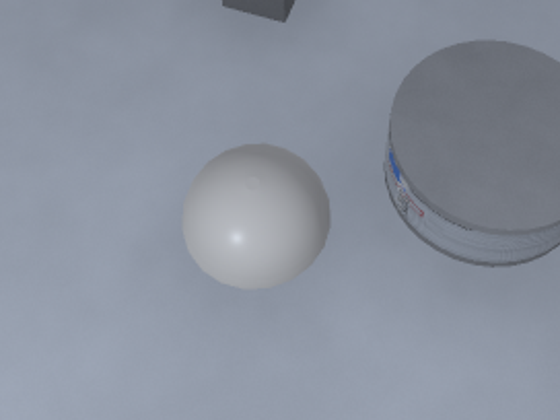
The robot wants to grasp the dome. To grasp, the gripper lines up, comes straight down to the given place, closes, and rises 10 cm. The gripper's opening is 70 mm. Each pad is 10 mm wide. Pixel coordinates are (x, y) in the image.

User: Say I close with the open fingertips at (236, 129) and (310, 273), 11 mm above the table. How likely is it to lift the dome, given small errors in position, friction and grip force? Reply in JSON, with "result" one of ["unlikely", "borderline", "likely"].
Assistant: {"result": "borderline"}
